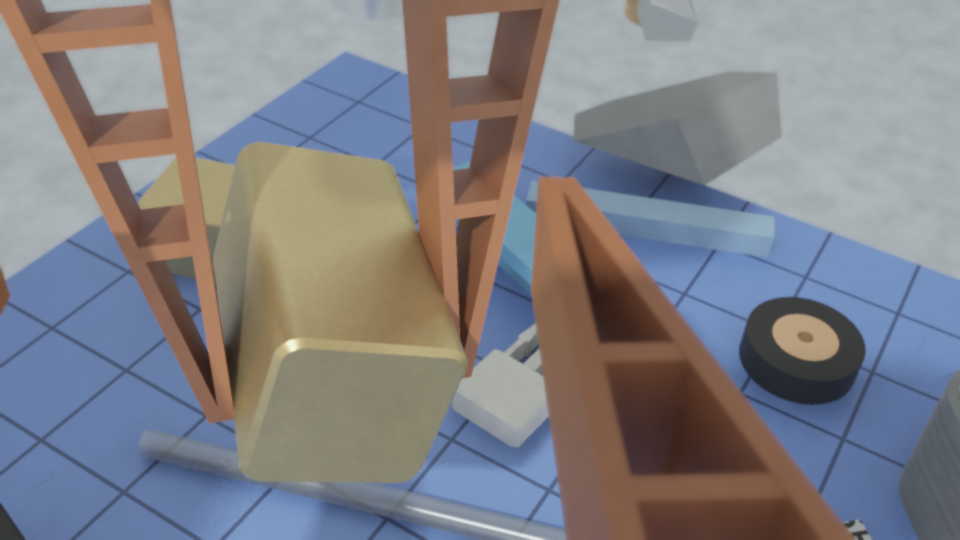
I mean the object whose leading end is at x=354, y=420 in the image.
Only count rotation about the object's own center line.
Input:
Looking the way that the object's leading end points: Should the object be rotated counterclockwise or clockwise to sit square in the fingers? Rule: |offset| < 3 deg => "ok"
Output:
Clockwise
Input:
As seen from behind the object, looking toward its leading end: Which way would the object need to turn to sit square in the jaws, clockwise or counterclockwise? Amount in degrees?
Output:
Clockwise, 18 deg
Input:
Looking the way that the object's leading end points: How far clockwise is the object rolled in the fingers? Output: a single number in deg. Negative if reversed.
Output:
-18
